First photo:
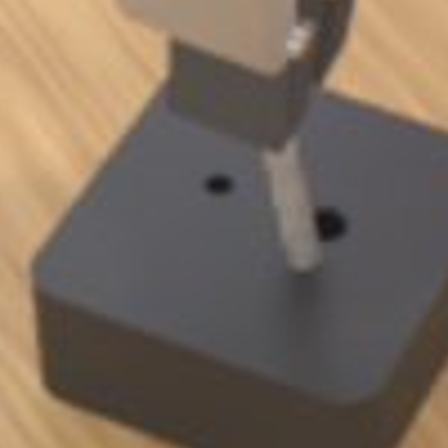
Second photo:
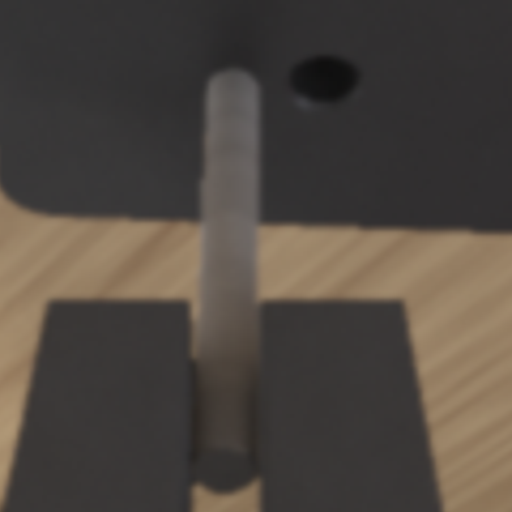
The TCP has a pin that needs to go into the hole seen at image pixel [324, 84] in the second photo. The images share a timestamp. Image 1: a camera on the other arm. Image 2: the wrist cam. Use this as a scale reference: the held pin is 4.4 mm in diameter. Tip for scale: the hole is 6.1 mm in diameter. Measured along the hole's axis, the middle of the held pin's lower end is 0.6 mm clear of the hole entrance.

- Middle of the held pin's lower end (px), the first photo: (305, 258)
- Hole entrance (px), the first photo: (325, 223)
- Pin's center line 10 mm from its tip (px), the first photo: (292, 203)
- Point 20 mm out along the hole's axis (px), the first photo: (330, 116)
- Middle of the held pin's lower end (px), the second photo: (233, 90)
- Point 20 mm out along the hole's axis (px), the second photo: (333, 282)
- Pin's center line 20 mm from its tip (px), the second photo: (229, 249)
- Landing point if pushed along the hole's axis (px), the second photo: (233, 85)
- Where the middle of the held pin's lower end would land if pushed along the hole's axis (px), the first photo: (304, 261)

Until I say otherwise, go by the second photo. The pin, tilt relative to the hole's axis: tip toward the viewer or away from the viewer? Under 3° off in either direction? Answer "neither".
Away

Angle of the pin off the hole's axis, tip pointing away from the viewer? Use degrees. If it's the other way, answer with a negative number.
+12.4

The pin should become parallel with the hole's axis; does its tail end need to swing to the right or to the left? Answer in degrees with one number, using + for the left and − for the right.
+0.2

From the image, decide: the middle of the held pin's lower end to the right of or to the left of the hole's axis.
Left
